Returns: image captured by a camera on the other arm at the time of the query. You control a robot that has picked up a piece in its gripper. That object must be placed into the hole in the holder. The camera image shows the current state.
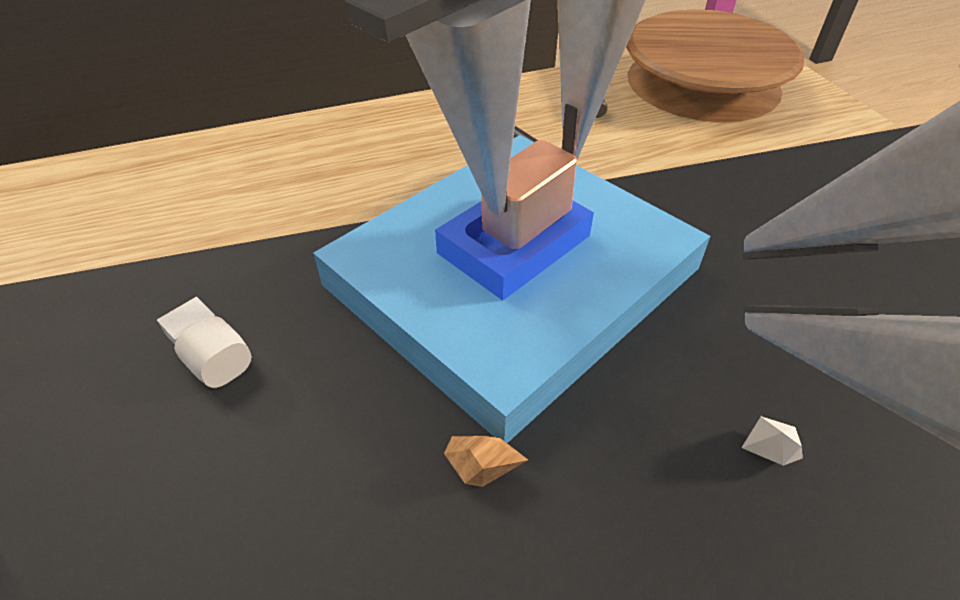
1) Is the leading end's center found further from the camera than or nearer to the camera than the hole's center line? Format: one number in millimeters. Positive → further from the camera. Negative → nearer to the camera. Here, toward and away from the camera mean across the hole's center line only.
-1
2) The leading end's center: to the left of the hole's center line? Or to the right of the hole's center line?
Right
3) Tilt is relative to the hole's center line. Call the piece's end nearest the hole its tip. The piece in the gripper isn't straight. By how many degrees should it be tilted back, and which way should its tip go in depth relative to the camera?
1.9°, tip toward the camera
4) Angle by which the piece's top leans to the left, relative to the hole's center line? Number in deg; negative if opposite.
1.9
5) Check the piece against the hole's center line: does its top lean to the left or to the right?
Left
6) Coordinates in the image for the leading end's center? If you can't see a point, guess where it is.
(527, 218)
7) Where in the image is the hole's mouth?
(515, 220)
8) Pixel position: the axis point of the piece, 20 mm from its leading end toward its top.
(528, 178)
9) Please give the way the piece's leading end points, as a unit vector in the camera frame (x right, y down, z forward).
[0.04, 0.66, 0.75]
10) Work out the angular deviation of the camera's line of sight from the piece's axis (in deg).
48.6°
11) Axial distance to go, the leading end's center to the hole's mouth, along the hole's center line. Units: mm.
3 mm
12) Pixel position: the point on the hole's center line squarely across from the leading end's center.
(515, 215)
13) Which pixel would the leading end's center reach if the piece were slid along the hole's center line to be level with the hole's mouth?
(527, 223)
